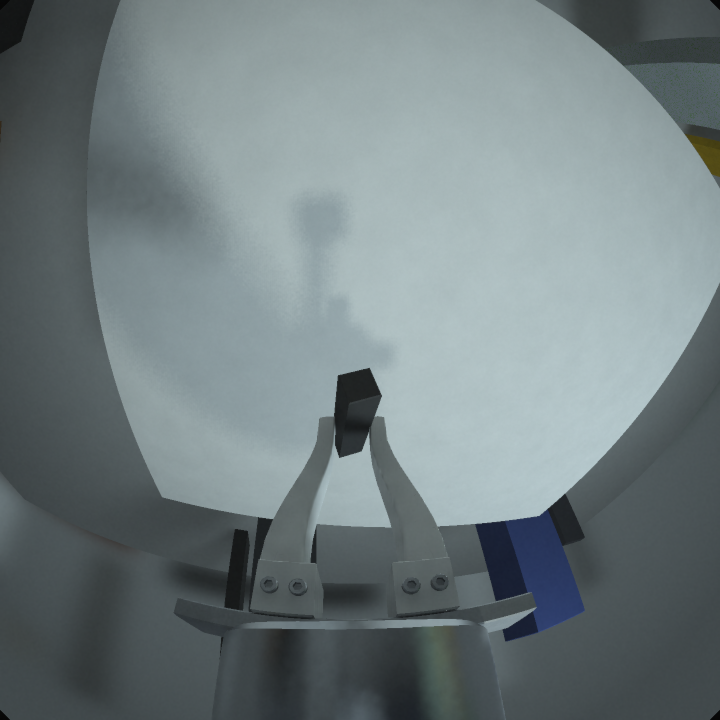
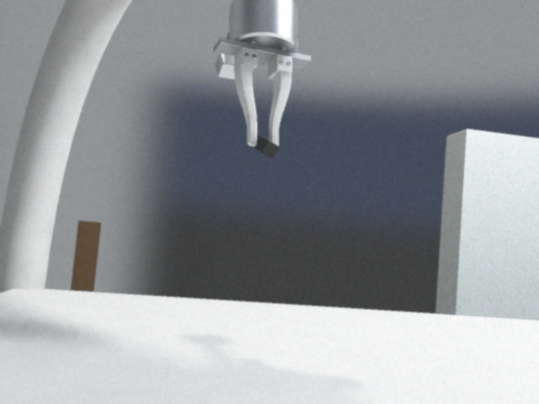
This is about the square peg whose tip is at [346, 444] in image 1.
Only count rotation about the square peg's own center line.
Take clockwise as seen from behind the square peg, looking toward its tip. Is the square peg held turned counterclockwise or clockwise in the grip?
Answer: Counterclockwise

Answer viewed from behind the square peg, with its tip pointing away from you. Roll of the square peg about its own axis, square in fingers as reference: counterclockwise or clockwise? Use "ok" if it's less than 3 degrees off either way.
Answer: Counterclockwise

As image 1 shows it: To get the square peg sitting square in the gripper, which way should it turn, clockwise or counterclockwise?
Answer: Clockwise

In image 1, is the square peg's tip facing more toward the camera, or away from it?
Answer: Away
